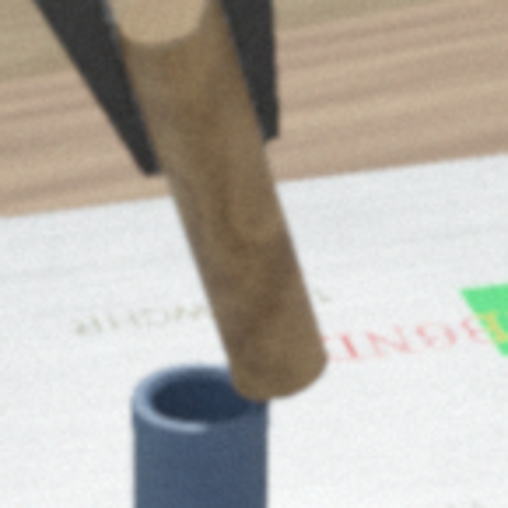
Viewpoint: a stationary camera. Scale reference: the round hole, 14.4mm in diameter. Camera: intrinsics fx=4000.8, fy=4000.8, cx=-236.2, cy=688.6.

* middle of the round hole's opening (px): (200, 396)
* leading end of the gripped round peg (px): (282, 371)
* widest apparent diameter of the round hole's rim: 101 px
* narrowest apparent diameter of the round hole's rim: 50 px
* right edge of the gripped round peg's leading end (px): (325, 363)
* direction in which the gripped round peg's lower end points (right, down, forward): [0.32, 0.69, 0.65]
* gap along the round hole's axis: 2.1 mm
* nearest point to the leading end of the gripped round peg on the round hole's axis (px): (200, 383)
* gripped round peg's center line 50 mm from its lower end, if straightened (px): (288, 50)
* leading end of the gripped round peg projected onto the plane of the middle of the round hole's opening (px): (281, 384)

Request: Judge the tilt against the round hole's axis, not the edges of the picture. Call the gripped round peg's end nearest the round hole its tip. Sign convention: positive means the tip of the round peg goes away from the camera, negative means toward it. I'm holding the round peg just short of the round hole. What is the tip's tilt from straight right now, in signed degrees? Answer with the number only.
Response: 11

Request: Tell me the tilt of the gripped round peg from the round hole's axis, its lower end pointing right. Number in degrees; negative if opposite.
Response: +15

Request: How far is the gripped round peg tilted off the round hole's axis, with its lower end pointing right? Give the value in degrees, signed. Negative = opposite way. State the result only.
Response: +15

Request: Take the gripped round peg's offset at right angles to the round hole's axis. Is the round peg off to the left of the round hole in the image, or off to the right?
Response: It's off to the right.

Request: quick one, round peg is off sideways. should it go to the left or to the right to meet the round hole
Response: to the left
